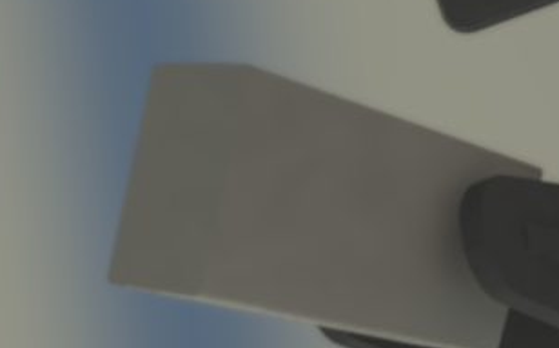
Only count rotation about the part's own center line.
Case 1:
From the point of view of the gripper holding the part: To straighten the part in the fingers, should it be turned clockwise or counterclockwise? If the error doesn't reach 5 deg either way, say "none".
Clockwise
